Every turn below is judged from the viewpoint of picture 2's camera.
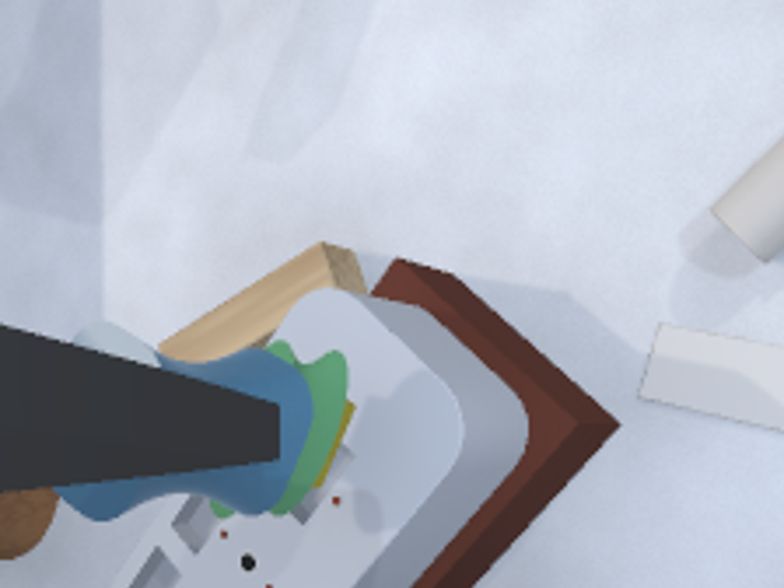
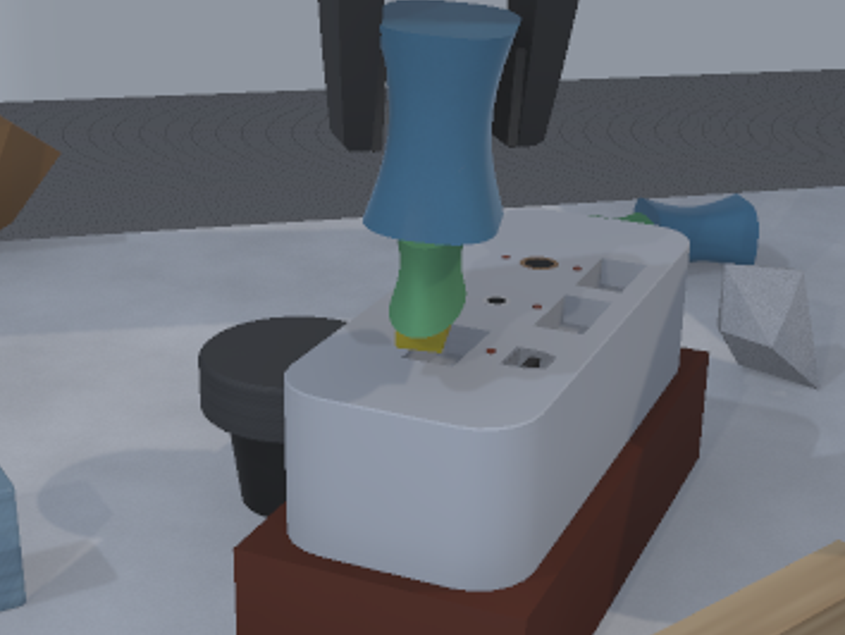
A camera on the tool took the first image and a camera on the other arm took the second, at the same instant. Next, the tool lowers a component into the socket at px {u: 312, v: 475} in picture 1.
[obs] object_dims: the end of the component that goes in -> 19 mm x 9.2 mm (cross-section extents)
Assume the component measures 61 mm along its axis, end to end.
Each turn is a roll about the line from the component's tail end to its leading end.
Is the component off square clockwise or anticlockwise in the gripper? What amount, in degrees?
Clockwise, 28°
